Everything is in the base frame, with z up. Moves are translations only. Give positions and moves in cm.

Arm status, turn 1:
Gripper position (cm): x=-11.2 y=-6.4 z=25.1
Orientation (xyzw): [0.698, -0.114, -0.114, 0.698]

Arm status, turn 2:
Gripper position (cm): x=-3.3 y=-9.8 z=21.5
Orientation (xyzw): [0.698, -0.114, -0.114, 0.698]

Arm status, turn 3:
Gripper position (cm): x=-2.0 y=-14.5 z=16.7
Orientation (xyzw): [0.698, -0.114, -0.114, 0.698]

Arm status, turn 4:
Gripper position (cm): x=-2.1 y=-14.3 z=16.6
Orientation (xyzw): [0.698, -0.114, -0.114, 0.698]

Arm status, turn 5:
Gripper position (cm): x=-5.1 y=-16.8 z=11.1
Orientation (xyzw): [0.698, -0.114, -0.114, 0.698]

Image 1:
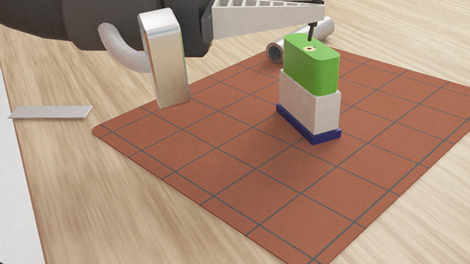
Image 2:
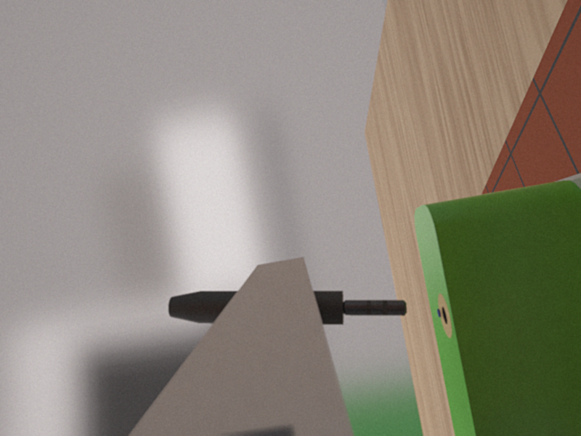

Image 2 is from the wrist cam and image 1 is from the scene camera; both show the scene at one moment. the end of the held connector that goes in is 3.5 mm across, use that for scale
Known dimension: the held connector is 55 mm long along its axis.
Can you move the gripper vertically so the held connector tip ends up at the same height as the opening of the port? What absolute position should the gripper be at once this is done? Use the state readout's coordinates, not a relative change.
x=-5.1 y=-16.8 z=10.3
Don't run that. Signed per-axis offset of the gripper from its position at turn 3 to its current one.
x=-3.1 y=-2.3 z=-5.6
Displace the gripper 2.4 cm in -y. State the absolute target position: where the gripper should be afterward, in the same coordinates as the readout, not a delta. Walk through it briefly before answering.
Now at x=-5.1 y=-16.8 z=11.1
Move by x=0.0 y=-2.4 z=0.0
x: -5.1 + 0.0 = -5.1
y: -16.8 - 2.4 = -19.2
z: 11.1 + 0.0 = 11.1
So: x=-5.1 y=-19.2 z=11.1
